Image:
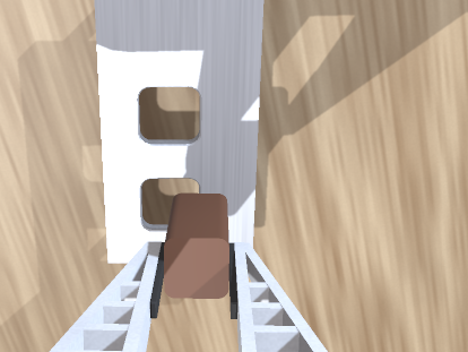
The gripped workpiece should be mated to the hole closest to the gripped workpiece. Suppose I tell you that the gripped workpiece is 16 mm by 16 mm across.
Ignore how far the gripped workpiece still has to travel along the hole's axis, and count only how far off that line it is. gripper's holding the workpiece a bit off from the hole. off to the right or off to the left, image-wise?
to the right
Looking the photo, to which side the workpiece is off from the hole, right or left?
Right
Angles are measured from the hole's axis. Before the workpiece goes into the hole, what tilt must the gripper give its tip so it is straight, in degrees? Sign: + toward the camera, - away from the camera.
+10°
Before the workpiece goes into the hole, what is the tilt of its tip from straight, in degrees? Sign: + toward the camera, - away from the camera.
-10°
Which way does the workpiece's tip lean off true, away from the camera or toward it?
Away
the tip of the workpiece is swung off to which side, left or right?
right
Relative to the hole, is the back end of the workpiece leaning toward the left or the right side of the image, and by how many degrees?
Toward the left side, 3 degrees
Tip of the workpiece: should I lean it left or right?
Left.
